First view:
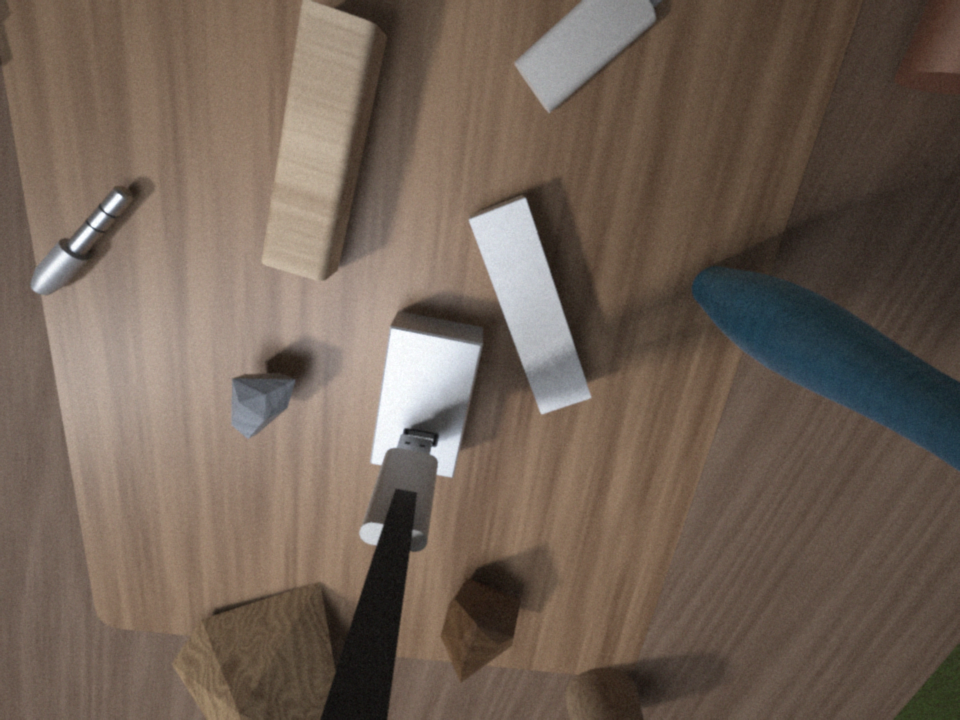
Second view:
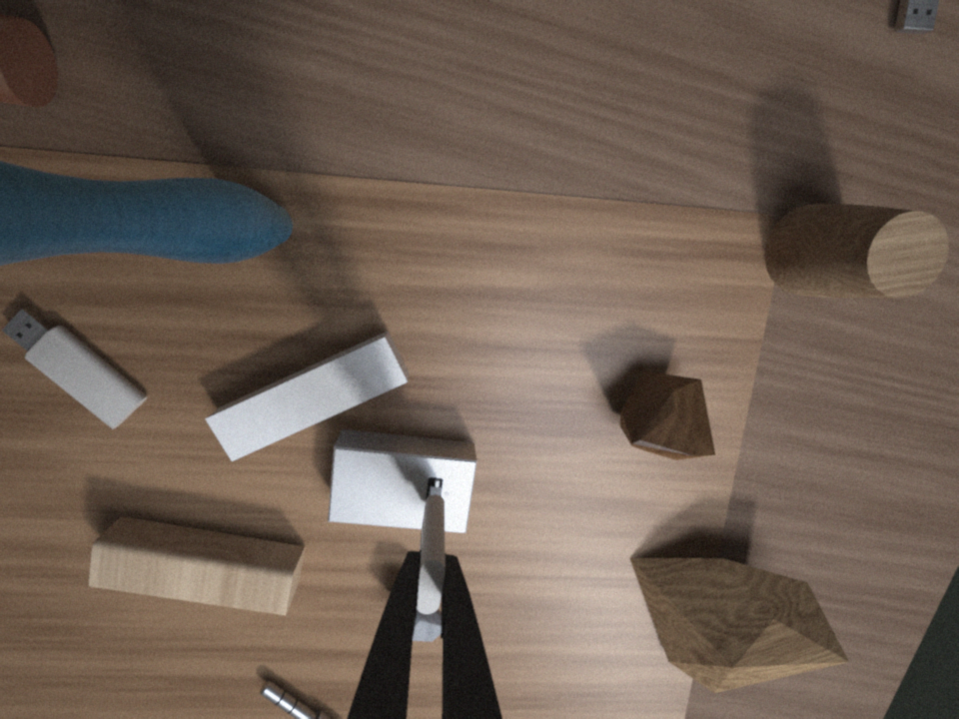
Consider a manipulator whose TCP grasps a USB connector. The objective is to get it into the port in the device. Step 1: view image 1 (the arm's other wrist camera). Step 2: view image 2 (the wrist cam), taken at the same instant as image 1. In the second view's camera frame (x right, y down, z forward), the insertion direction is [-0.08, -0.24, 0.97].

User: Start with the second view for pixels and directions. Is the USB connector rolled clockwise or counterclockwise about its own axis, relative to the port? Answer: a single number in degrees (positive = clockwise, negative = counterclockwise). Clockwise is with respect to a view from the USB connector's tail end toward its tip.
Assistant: 1
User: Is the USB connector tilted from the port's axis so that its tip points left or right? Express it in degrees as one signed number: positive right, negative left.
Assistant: 1
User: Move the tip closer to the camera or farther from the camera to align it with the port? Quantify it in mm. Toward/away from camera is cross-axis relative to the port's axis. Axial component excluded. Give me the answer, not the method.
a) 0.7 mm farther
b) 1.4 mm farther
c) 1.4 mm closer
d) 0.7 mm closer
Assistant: c
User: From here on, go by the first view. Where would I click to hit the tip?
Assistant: (415, 441)
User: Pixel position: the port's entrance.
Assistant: (420, 437)
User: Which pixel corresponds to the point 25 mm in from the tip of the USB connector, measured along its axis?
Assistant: (406, 480)
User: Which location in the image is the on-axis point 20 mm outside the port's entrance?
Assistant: (414, 467)
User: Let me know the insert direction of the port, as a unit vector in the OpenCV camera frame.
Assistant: [0.00, -0.36, 0.93]
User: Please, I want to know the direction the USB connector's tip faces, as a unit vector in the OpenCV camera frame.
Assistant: [0.00, -0.35, 0.94]
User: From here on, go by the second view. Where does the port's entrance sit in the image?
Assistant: (434, 492)
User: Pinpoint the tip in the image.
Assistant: (433, 500)
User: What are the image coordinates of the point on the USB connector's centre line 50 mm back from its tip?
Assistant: (430, 582)
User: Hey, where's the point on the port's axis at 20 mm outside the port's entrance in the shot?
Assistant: (433, 519)
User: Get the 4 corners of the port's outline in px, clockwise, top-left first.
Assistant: (430, 478), (441, 479), (438, 507), (426, 506)
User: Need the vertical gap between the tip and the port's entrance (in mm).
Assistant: 3.5 mm
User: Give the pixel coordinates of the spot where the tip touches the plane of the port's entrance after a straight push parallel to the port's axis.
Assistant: (433, 496)
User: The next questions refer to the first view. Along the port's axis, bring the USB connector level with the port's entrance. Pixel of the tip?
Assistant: (416, 437)
